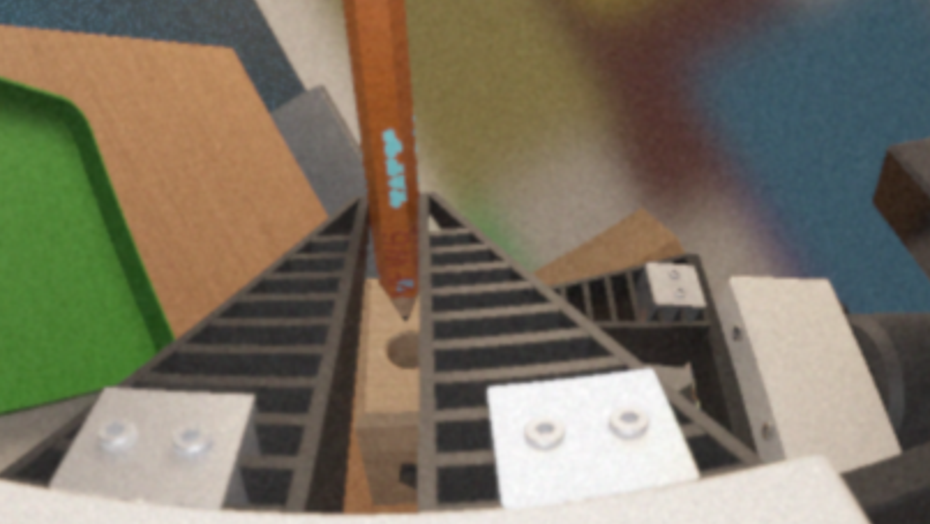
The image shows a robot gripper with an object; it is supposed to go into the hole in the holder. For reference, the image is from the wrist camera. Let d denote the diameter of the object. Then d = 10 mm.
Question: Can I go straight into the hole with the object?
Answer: Yes. It's lined up and straight, so slide it straight in.
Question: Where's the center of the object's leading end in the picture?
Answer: (405, 320)
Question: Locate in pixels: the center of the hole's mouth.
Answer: (409, 349)
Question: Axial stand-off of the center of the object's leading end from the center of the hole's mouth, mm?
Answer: 11 mm
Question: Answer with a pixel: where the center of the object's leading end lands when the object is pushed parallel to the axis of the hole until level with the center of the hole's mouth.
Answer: (409, 350)
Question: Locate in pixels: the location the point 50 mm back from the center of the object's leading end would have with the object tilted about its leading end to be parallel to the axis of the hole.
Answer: (386, 140)
